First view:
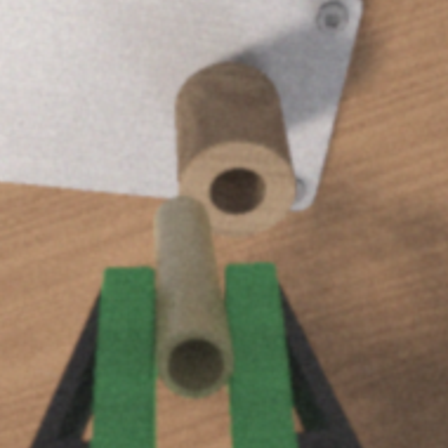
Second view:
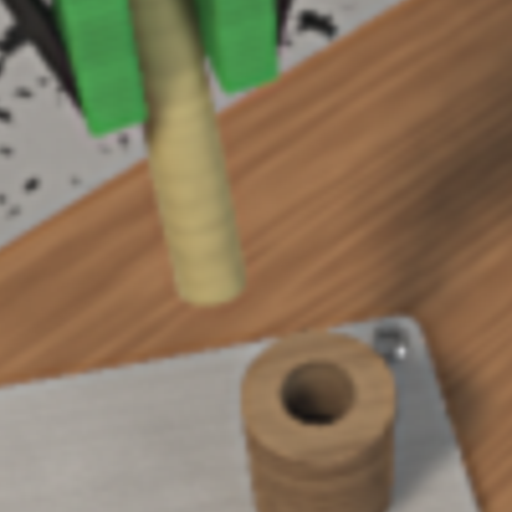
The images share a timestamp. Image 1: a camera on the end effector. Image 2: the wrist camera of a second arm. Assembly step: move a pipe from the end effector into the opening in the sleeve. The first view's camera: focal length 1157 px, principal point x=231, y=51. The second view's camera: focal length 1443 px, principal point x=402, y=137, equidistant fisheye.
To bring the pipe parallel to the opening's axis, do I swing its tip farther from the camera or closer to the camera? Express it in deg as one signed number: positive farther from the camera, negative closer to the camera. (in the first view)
-18

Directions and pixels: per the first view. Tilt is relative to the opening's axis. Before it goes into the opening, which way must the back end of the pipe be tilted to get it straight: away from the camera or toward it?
The back end must be tilted 18° away from the camera.

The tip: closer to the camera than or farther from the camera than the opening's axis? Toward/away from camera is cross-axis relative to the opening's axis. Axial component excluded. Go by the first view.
closer

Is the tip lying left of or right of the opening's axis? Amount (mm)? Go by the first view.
left, 9.4 mm

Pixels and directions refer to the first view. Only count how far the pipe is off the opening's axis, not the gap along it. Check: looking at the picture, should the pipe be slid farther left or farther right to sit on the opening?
Farther right

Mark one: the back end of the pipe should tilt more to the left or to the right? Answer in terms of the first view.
left
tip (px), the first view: x=181, y=222
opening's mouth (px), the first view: x=237, y=191
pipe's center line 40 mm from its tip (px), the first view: x=192, y=333
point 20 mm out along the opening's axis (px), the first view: x=246, y=267
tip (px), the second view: x=212, y=283
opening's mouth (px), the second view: x=318, y=393
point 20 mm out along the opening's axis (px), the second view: x=314, y=305
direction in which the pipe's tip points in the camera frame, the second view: [0.09, 0.85, 0.52]
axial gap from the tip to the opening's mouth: 19.0 mm
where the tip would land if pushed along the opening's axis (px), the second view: x=223, y=367
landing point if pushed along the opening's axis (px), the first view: x=178, y=152

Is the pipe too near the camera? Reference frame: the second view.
No
